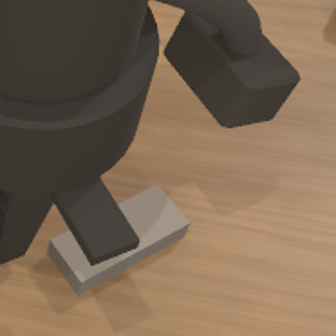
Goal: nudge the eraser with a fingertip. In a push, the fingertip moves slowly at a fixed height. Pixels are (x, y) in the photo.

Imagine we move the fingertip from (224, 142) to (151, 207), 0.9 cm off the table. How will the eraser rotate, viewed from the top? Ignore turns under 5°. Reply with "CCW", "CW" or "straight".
straight
